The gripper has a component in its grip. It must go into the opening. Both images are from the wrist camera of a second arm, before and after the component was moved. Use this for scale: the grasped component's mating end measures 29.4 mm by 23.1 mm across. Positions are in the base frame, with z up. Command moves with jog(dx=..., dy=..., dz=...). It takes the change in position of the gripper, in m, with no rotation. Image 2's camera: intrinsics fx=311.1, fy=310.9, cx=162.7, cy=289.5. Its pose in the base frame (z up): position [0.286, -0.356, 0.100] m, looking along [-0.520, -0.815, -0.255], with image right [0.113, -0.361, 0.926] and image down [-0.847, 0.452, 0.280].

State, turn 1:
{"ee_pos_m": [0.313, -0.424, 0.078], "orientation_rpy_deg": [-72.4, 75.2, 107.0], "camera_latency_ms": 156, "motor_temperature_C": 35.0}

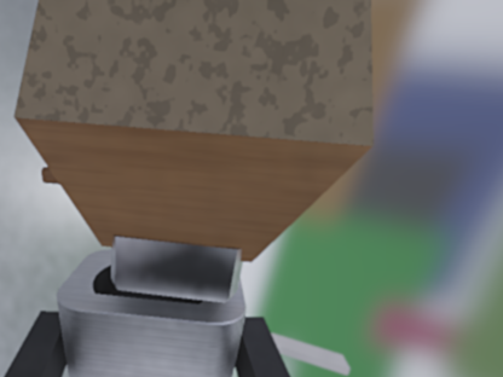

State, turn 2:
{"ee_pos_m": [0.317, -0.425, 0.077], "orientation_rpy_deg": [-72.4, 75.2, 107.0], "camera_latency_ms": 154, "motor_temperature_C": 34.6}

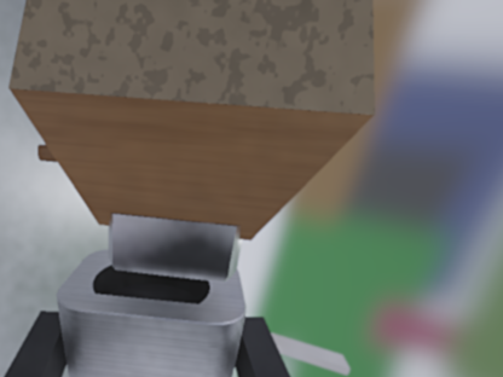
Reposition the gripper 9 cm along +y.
jog(dx=0.000, dy=0.090, dz=0.000)

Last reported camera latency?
154 ms

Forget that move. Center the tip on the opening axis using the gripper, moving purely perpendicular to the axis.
jog(dx=0.000, dy=-0.002, dz=-0.006)

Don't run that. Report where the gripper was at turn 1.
[0.313, -0.424, 0.078]
